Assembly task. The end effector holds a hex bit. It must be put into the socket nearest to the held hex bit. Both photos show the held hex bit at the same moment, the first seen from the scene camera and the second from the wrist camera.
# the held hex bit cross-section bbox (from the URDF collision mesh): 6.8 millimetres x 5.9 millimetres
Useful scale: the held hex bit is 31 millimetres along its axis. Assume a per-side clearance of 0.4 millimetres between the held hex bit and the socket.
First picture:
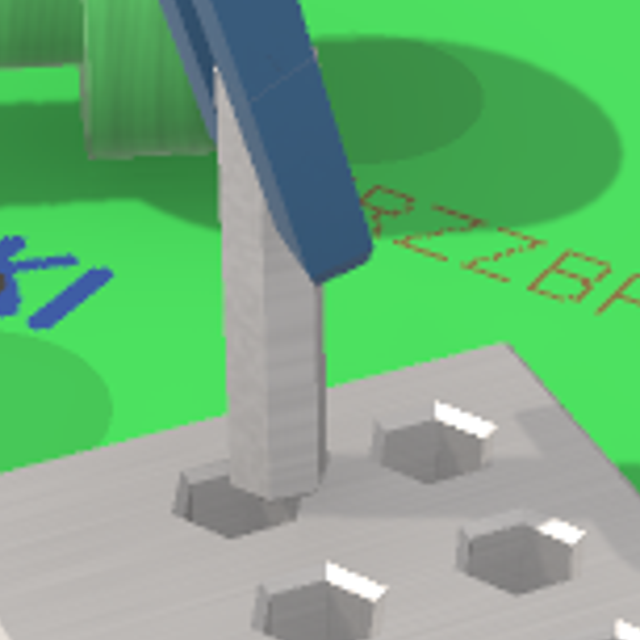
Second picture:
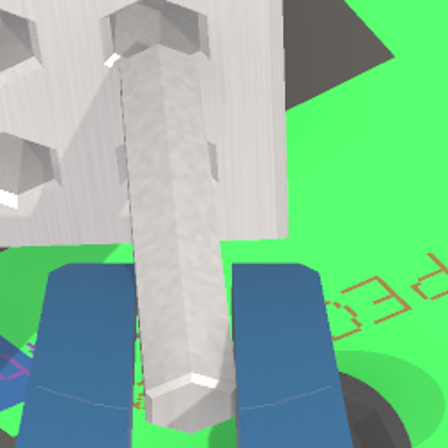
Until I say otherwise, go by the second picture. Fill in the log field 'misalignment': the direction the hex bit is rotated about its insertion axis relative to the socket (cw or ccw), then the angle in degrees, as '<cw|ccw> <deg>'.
cw 4

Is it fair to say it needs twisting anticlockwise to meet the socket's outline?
Yes

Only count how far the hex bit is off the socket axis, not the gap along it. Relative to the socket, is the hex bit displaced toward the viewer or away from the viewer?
Away from the viewer

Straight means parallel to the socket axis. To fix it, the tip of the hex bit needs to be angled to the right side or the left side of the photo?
It needs to be angled to the right side.

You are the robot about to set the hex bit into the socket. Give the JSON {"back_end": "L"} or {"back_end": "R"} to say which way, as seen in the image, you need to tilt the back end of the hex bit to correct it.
{"back_end": "L"}
